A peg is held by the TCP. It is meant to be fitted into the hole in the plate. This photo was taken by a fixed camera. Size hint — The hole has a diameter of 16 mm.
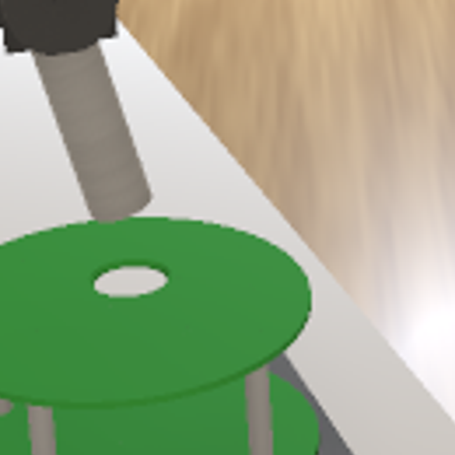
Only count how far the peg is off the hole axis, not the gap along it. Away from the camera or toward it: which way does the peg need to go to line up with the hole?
away
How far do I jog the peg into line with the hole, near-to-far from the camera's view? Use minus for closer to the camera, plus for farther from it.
+24.3 mm
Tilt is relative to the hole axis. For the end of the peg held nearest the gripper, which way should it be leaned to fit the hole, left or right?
right
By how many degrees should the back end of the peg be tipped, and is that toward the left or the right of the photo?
13°, toward the right.
